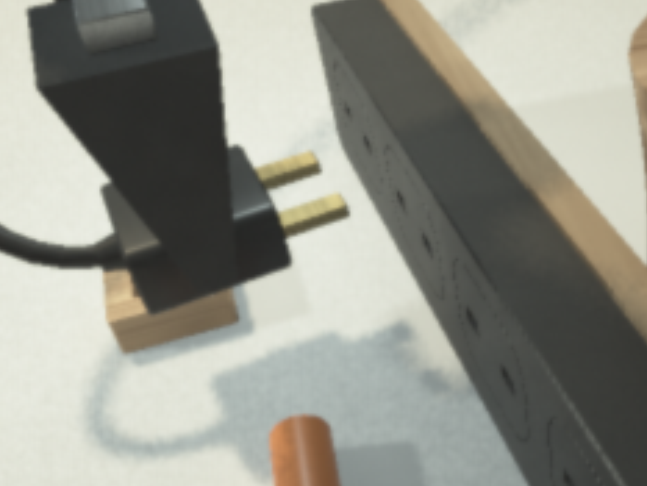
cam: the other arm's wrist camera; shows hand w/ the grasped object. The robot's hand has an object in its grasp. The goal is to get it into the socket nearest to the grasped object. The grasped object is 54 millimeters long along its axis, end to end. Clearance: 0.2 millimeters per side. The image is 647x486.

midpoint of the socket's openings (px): [413, 222]
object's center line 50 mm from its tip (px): [140, 244]
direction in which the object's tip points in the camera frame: [0.88, -0.35, 0.32]
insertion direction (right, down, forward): [0.91, -0.31, 0.28]
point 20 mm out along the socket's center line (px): [343, 243]
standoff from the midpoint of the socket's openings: 18 mm
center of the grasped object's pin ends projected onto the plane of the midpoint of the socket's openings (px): [395, 163]
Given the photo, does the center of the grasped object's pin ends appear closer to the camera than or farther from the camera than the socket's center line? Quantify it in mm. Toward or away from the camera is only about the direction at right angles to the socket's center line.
Hard to tell from this view: somewhere between 14 mm closer and 4 mm farther. A closer look or another angle would help.
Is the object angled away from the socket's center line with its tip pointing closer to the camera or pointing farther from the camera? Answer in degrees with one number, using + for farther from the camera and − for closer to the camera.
3.4
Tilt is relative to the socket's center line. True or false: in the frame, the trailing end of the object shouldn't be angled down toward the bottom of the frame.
True
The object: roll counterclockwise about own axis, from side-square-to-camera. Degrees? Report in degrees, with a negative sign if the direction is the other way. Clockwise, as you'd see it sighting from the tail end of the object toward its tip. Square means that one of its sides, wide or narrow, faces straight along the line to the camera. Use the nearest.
-35.8
